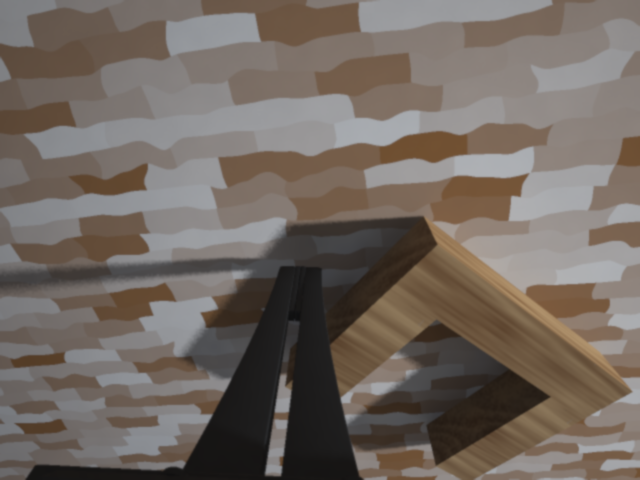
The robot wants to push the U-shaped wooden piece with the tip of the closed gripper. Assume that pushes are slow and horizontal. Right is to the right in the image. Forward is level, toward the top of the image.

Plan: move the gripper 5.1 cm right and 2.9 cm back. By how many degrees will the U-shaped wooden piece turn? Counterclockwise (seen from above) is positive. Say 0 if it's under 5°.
0

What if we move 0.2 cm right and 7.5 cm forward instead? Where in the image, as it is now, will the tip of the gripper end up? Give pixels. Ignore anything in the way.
(301, 77)

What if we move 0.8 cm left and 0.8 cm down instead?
(283, 260)

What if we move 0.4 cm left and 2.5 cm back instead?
(293, 315)

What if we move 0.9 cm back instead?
(301, 287)

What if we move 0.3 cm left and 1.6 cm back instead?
(296, 300)
